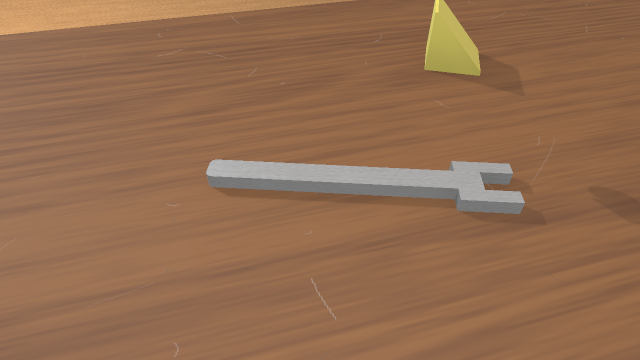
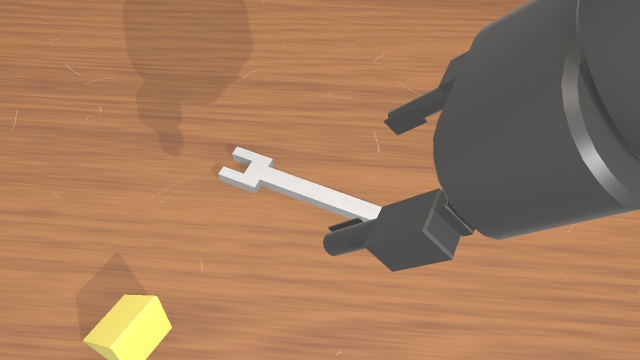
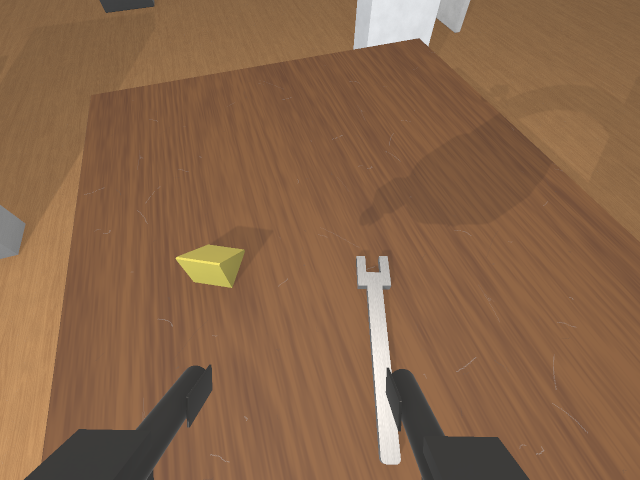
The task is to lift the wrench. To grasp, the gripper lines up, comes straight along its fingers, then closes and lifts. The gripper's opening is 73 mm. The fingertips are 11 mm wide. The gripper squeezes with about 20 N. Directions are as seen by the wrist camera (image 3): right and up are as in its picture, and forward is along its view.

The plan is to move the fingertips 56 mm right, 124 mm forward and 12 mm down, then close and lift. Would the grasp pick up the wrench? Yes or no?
Yes

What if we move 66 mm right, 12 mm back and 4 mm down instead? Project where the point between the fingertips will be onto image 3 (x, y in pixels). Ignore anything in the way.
[470, 403]

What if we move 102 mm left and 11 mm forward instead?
[77, 367]

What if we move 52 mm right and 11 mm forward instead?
[415, 367]

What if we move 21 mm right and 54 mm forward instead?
[339, 337]
